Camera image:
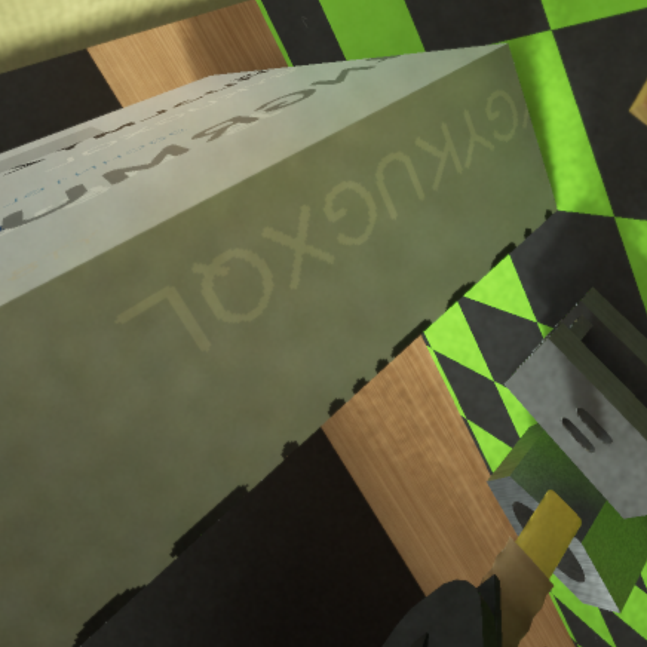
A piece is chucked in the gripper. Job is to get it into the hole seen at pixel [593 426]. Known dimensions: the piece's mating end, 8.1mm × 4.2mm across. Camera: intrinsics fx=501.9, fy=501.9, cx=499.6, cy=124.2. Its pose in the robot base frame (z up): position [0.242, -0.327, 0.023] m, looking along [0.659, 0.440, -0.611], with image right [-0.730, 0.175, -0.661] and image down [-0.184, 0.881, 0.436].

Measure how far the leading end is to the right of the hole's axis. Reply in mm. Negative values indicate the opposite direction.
3
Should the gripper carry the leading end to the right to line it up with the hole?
no
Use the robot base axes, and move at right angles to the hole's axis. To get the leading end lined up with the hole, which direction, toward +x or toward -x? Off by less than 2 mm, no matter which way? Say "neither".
neither
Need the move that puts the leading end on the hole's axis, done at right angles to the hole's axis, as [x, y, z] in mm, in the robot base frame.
[-1.4, -13.1, 0.0]
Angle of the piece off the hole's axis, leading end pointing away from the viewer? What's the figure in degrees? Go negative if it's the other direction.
-9
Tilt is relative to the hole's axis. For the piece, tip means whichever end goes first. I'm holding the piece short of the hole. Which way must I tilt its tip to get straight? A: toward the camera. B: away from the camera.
B
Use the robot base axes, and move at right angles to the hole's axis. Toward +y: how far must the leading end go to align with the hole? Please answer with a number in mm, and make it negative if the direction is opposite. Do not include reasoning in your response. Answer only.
-13
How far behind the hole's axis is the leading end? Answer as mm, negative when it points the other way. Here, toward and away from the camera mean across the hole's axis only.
13
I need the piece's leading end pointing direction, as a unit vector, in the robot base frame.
[-0.03, -0.16, -0.99]
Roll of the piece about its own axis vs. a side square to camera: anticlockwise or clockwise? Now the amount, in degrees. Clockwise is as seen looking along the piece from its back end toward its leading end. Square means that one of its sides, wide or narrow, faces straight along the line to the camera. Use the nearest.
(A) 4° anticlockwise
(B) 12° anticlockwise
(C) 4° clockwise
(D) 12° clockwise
D
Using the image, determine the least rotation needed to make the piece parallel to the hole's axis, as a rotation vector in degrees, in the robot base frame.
[9, -2, 0]
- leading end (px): (565, 505)
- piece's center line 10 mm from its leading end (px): (534, 555)
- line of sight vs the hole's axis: 66°
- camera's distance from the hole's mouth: 11.7 cm
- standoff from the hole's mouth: 10 mm
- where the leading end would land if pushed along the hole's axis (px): (593, 461)
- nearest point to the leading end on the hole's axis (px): (563, 471)
